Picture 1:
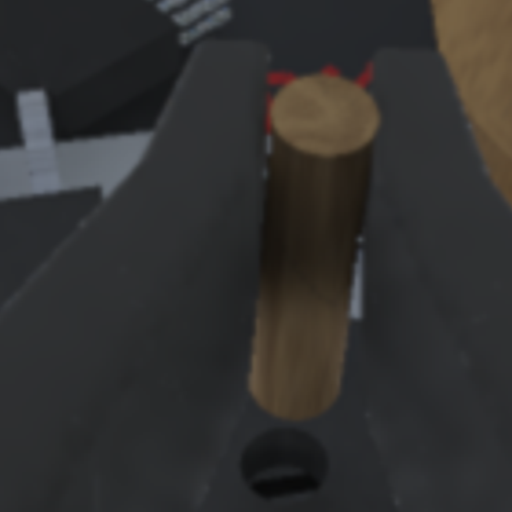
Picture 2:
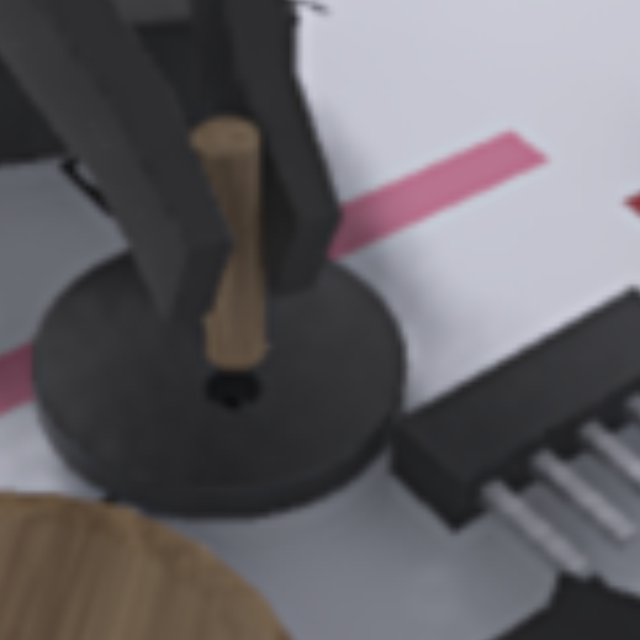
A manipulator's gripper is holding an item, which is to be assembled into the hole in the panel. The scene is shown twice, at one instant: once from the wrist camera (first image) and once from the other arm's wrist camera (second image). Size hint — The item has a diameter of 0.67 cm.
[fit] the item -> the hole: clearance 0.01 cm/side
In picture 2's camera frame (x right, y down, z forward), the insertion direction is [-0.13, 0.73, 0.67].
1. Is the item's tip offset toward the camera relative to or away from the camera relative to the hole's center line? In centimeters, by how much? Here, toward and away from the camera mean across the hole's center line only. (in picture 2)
0.19 cm toward
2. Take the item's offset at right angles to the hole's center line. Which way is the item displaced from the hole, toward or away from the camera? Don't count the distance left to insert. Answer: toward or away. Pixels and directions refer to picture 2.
toward
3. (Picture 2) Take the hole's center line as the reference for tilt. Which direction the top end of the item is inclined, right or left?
It is inclined to the left.
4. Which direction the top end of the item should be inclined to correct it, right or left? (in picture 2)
It should be inclined to the right.
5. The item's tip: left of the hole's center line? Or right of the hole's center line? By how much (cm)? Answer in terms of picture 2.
0.02 cm right
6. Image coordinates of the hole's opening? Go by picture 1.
[284, 464]
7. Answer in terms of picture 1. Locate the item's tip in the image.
[294, 381]
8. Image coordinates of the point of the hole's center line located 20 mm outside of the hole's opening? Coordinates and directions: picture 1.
[290, 305]
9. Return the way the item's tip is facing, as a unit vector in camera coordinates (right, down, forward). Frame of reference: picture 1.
[-0.11, 0.64, 0.76]
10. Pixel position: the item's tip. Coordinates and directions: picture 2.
[236, 348]
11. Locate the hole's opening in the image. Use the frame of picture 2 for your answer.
[233, 388]
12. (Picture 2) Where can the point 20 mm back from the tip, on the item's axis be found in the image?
[229, 212]
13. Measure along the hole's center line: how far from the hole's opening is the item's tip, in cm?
0.84 cm
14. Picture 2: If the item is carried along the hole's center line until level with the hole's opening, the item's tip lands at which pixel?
[235, 399]
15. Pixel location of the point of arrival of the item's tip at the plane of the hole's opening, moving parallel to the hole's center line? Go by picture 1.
[292, 444]
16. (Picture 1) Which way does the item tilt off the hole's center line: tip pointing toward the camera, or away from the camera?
Away
